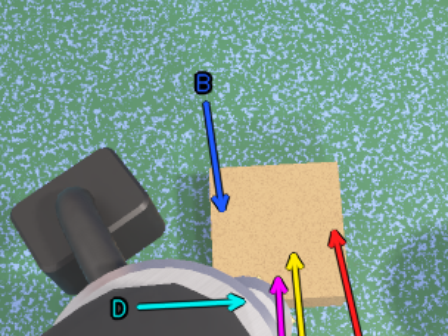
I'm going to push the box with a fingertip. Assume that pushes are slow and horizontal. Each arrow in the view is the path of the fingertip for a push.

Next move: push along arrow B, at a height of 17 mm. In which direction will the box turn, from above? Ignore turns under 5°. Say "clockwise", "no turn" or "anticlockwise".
anticlockwise
